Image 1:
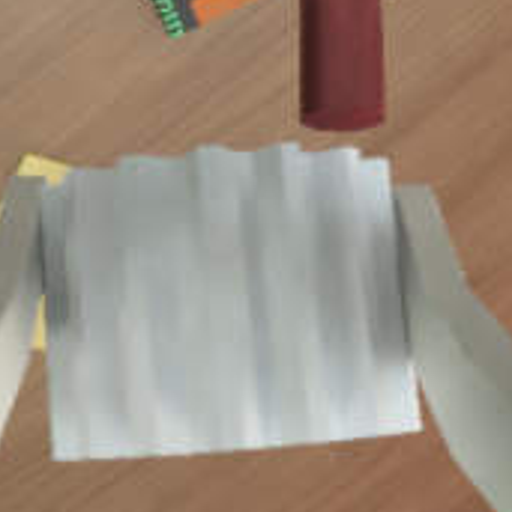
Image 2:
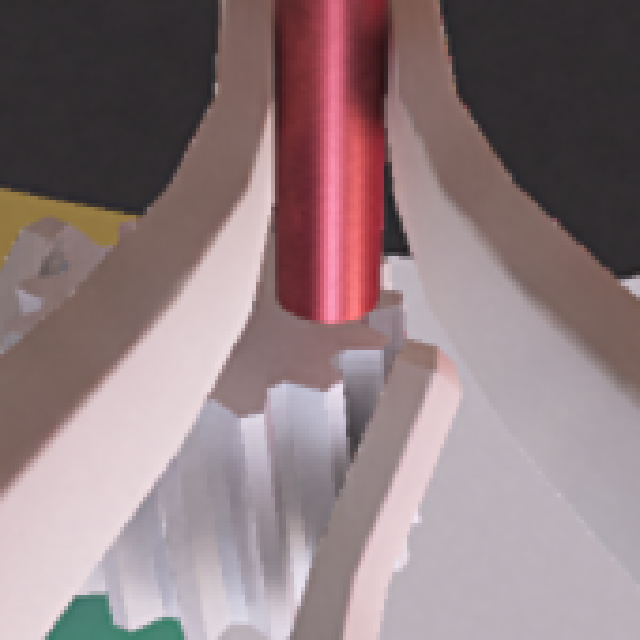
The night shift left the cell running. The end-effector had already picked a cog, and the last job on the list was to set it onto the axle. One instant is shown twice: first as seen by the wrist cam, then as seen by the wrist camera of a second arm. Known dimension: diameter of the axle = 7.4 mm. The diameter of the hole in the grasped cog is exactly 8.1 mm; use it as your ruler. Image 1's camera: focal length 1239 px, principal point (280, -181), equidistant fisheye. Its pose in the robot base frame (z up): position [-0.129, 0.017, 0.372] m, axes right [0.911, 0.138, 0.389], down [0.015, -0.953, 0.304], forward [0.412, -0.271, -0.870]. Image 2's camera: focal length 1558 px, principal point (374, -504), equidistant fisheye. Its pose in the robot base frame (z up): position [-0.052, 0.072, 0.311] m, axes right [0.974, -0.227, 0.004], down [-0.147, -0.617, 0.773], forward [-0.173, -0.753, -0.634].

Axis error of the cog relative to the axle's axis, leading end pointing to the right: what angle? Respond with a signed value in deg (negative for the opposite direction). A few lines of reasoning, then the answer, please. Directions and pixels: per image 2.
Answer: Leading end at (202, 304)
20 mm back along its center line: (230, 499)
If it were straight, that would be at (210, 491)
The difference has a component of 20.4 px to the right
At about 12.46 px/mm, that's 20.4 / 12.46 = 1.6 mm
Its tail end leans asin(1.6 / 20) = 5° that way, so its leading end points to the left
Answer: -5

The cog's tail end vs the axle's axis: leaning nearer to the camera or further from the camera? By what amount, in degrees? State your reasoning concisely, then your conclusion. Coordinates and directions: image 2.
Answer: Leading end at (202, 304)
20 mm back along its center line: (230, 499)
If it were straight, that would be at (210, 491)
The difference has a component of 8.2 px nearer to the camera
At about 8.04 px/mm, that's 8.2 / 8.04 = 1.0 mm
Its tail end leans asin(1.0 / 20) = 3° that way, so its leading end points further from the camera
Answer: Nearer, 3°

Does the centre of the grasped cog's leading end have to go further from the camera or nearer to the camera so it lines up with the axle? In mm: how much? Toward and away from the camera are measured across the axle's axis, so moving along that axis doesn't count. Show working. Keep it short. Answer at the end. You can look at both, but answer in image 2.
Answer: Image 2: leading end at (202, 304), axle at (327, 291)
Image 1: leading end at (213, 187), axle at (342, 121)
Let g be the gap along the axis, d the offset away from image 2's camera, and s the offset to the right in image 2
s ≈ -9.0 mm
In image 2 it looks 1.3 mm out along the axis: 0.81 g - 0.59 d - 0.03 s = 1.3
In image 1 it looks 5.6 mm out along the axis: 0.96 g + 0.21 d + 0.16 s = 5.6
Solving: g = 5.9 mm, d = 6.4 mm
Answer: Nearer, 6.4 mm
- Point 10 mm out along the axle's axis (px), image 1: (344, 233)
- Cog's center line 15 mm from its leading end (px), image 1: (229, 360)
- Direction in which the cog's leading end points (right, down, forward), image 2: [-0.06, -1.00, -0.08]
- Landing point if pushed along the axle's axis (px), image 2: (200, 242)
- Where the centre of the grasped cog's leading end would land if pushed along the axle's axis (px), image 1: (214, 121)

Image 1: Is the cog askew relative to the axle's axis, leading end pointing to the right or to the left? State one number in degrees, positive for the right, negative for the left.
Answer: -6
